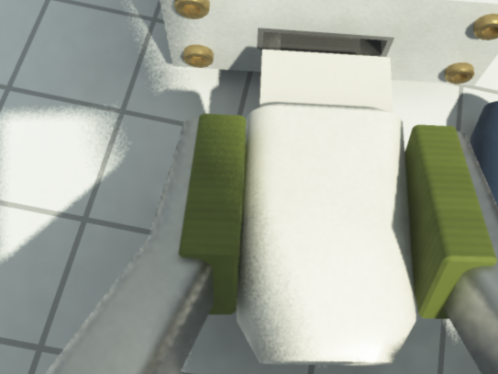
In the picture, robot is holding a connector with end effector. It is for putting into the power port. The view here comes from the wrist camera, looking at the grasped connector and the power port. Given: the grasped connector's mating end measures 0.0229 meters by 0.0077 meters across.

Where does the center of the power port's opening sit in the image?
(323, 48)
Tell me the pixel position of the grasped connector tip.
(324, 64)
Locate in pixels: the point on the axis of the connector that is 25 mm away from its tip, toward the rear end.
(324, 192)
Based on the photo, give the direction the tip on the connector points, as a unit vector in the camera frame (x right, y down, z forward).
[0.00, -0.92, 0.39]
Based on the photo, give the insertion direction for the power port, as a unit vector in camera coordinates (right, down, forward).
[0.00, -0.92, 0.39]
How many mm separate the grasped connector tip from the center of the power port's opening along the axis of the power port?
5.2 mm
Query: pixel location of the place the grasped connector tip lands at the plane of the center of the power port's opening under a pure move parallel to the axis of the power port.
(323, 40)
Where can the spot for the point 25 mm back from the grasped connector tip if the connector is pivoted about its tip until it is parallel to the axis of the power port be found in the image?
(324, 192)
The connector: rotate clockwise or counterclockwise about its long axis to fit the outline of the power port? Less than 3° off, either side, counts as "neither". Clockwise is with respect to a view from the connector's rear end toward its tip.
neither
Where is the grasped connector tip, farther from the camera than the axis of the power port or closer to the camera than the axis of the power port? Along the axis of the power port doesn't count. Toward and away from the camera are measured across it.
Closer
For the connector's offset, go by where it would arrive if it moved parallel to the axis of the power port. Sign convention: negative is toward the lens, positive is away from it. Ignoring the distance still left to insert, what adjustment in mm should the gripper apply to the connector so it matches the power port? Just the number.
2.6
